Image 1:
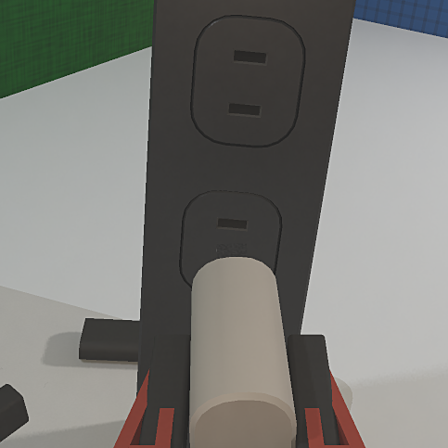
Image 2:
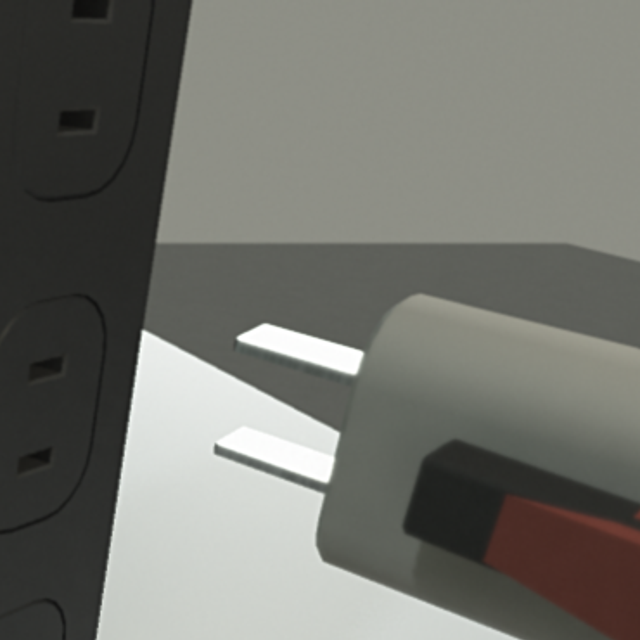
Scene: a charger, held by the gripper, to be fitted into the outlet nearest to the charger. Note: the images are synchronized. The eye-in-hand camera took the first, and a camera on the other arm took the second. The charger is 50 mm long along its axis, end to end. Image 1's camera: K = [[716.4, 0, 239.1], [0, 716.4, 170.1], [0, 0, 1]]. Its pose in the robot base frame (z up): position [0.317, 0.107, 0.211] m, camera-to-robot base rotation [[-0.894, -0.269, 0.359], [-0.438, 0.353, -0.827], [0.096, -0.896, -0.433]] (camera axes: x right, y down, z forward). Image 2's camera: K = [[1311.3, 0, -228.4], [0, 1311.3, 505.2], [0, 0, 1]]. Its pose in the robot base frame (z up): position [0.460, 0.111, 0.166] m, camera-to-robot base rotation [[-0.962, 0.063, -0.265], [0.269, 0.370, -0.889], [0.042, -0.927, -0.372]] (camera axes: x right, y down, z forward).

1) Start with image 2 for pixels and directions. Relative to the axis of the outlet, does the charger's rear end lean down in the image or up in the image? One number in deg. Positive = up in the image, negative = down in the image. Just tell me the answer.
-3

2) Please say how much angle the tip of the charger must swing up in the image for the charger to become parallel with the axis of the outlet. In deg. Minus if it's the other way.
-3

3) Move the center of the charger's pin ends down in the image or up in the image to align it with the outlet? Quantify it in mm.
9.7 mm down

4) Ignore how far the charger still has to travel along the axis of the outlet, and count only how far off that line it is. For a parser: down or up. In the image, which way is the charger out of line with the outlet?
up

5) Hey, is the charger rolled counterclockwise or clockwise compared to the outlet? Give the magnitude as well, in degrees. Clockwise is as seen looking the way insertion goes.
6 degrees counterclockwise

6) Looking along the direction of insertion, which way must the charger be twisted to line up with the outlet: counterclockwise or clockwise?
clockwise

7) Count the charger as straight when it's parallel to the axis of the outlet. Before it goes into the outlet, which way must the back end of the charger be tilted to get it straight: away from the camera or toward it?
The back end must be tilted 4° toward the camera.

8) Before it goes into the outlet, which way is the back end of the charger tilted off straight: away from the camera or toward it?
The back end is tilted 4° away from the camera.

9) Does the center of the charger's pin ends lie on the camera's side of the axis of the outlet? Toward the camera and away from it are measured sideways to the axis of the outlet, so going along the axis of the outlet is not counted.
yes

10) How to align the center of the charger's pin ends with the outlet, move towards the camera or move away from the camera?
away
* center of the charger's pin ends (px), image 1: [231, 269]
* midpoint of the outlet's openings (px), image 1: [229, 245]
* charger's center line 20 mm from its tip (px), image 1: [235, 333]
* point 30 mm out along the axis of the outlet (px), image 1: [228, 319]
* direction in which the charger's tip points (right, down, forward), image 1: [-0.05, -0.50, 0.87]
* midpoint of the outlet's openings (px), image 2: [42, 416]
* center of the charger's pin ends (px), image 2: [236, 389]
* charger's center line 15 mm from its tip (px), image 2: [365, 431]
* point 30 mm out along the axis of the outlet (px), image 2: [252, 483]
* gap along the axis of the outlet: 26.1 mm
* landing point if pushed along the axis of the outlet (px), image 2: [50, 339]
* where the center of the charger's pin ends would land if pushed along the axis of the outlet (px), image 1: [232, 210]
